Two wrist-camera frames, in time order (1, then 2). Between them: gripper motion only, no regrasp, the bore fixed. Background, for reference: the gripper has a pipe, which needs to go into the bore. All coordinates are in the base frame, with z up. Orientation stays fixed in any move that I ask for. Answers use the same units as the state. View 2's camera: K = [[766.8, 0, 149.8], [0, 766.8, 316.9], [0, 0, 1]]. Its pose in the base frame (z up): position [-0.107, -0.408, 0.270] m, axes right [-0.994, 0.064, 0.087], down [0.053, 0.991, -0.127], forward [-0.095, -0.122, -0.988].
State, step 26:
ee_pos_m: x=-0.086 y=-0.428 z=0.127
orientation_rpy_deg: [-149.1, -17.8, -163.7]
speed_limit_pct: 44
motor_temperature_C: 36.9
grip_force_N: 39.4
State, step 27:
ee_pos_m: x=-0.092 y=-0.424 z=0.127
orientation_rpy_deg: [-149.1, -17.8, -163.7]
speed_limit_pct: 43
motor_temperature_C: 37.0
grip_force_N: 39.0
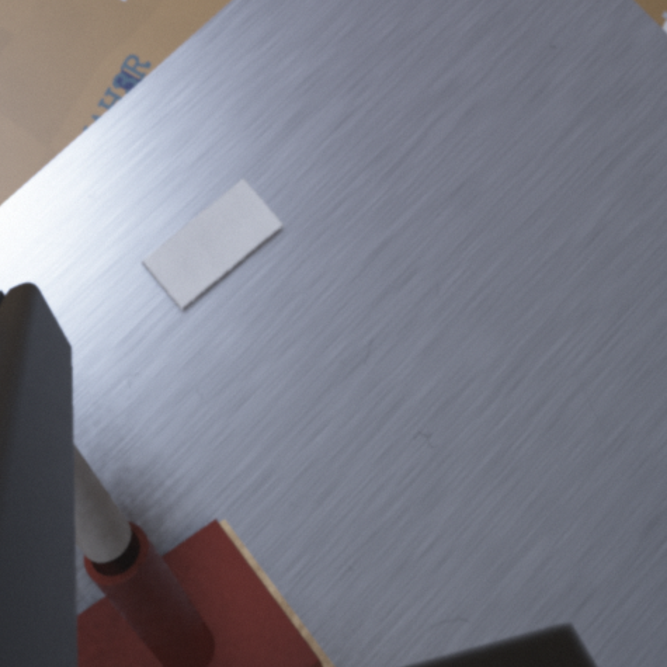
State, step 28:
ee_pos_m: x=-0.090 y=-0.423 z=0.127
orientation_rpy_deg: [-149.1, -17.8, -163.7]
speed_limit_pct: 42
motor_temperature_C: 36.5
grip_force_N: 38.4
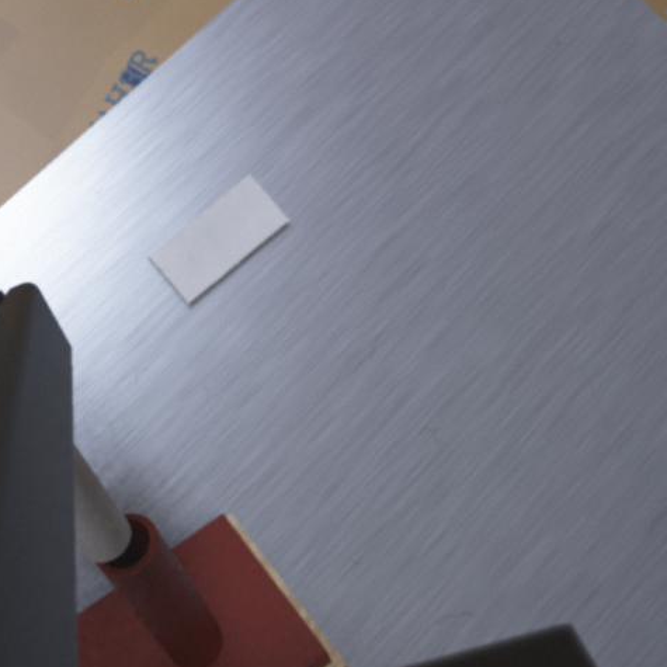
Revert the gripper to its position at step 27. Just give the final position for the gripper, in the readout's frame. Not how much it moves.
x=-0.092 y=-0.424 z=0.127
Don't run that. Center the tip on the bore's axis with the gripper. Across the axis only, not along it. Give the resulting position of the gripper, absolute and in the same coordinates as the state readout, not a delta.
x=-0.090 y=-0.428 z=0.123
